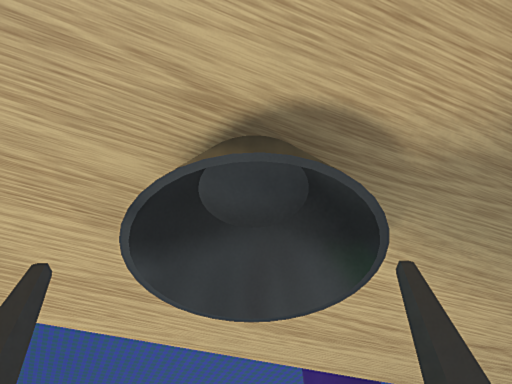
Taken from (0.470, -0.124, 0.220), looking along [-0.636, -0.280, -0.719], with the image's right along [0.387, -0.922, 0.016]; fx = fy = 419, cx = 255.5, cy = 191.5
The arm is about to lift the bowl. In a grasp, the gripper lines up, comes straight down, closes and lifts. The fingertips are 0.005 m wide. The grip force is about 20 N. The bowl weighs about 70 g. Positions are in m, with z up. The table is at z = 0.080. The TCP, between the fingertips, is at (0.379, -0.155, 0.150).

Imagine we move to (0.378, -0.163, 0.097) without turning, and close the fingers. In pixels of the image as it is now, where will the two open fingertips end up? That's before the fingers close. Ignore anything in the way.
(121, 156) and (377, 156)

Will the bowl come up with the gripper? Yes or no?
No
